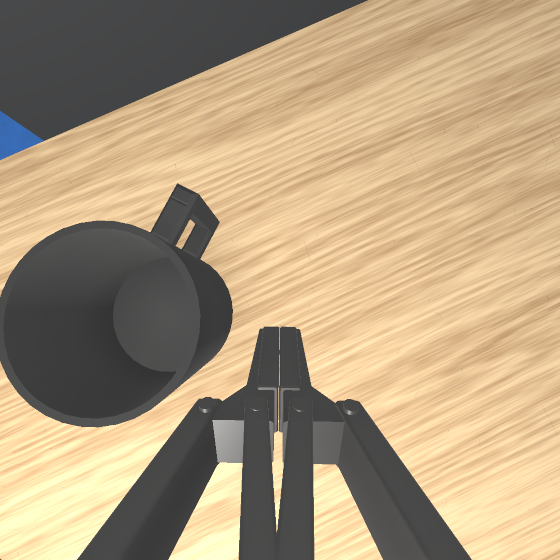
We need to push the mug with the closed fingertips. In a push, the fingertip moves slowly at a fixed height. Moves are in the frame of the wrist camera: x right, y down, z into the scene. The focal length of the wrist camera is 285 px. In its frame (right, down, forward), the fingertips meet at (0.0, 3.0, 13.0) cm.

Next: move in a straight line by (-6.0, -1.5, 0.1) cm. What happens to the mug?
It slides along with almost no turn.

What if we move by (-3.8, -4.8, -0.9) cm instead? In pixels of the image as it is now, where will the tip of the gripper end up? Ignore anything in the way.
(189, 237)

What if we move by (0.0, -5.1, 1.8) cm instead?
(279, 239)

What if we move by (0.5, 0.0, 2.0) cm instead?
(289, 337)
